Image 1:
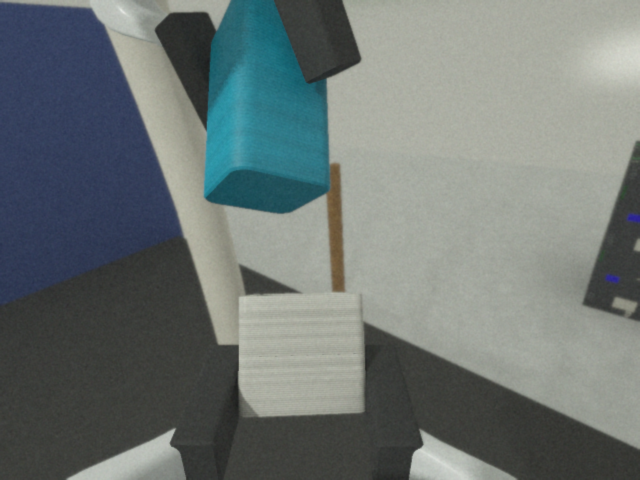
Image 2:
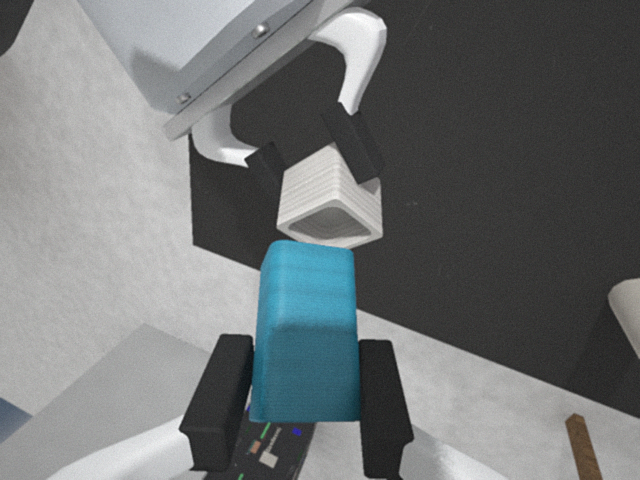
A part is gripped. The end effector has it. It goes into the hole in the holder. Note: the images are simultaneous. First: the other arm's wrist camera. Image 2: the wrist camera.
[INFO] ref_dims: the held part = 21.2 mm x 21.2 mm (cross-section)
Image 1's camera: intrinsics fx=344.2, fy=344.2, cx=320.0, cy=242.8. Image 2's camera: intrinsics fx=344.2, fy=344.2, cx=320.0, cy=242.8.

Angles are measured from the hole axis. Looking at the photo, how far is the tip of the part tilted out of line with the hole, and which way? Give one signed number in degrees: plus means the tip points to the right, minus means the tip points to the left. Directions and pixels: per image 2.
-3°
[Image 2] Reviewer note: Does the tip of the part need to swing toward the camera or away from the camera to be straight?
The tip needs to swing 4° away from the camera.
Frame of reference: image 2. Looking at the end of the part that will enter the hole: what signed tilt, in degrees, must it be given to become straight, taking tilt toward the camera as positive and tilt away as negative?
-4°
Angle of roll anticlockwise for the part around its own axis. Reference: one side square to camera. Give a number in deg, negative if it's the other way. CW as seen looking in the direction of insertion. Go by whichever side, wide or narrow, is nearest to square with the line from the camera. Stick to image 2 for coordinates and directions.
-15
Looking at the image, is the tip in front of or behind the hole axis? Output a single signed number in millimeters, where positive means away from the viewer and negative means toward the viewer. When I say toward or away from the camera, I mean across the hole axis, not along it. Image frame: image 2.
-18
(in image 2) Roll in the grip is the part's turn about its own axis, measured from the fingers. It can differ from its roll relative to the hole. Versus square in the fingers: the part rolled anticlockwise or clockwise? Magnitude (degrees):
18° clockwise
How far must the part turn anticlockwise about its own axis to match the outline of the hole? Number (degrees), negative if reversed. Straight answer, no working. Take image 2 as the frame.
-32
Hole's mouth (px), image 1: (301, 294)
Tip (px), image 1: (265, 195)
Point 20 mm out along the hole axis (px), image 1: (300, 215)
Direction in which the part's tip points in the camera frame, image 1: [0.02, 0.98, -0.21]
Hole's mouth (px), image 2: (329, 231)
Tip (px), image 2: (305, 260)
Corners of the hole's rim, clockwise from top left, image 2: (282, 227), (335, 203), (376, 235), (325, 253)
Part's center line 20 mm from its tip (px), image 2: (303, 337)
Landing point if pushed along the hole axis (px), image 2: (310, 198)
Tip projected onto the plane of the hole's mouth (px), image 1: (266, 296)
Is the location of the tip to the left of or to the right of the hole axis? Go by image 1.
Left
